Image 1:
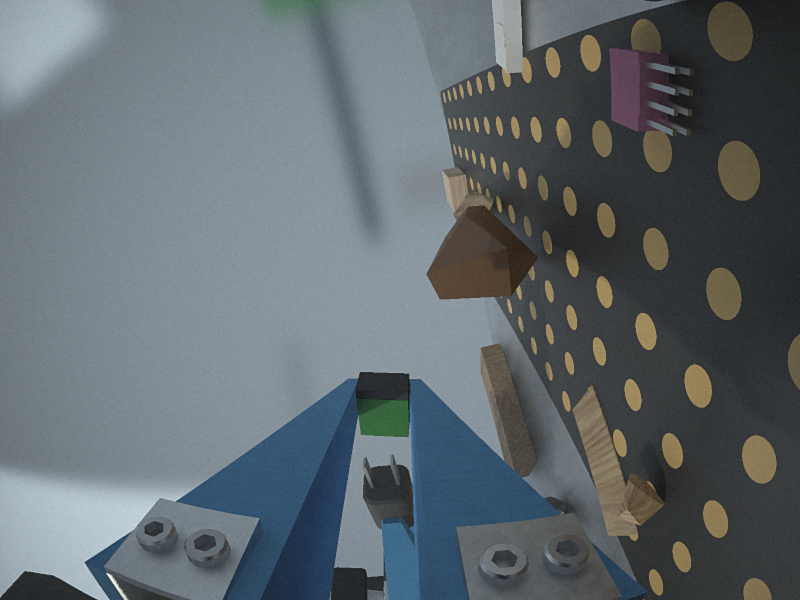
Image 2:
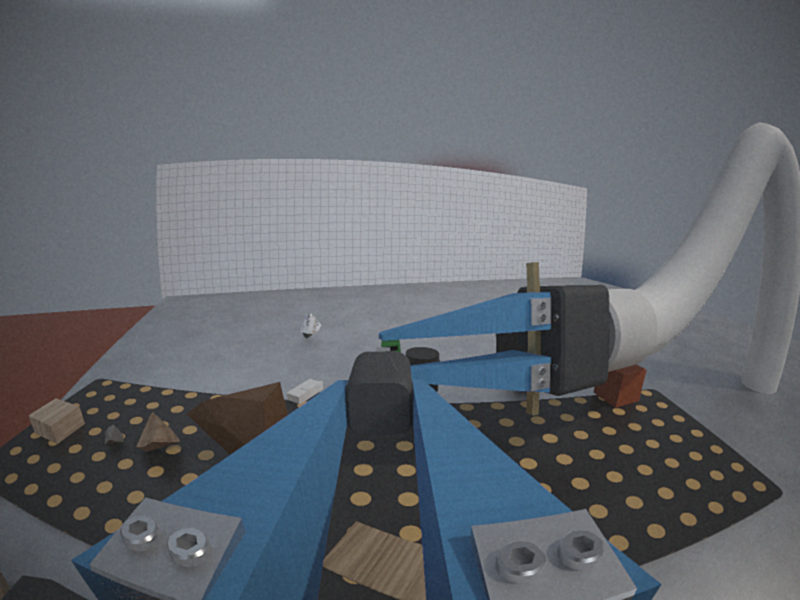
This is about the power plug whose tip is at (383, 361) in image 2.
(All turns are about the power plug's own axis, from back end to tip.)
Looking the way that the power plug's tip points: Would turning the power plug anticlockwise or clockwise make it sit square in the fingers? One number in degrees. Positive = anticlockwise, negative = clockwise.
0
